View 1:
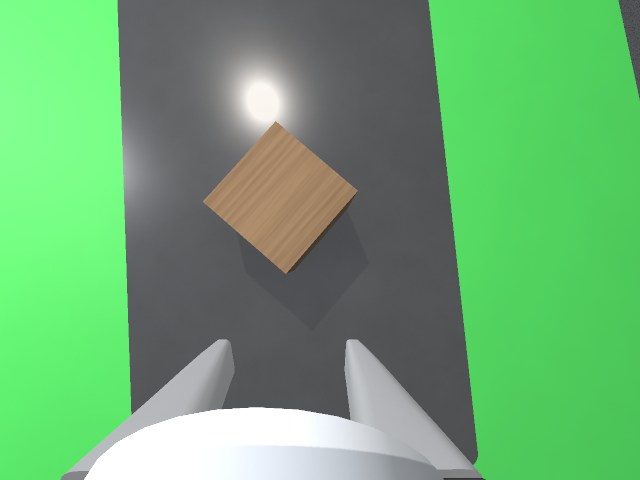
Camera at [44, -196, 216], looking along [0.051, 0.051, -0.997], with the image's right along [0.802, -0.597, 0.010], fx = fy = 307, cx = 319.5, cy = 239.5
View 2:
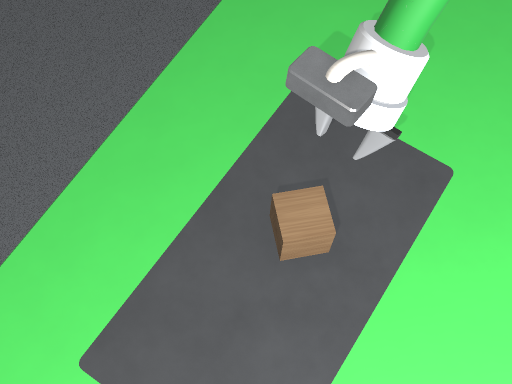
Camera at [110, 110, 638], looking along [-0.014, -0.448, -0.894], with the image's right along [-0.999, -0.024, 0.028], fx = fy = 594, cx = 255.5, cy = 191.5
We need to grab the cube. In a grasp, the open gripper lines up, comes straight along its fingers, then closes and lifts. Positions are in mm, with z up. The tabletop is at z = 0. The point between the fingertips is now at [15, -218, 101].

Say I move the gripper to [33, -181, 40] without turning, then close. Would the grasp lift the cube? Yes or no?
No
